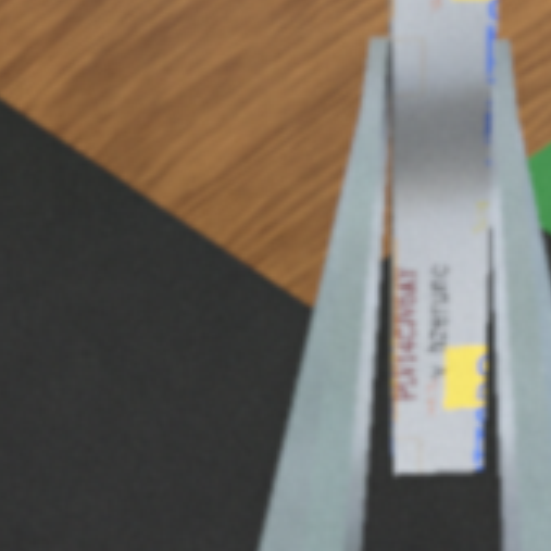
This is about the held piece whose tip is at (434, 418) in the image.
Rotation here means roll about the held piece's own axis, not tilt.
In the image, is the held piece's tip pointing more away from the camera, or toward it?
away
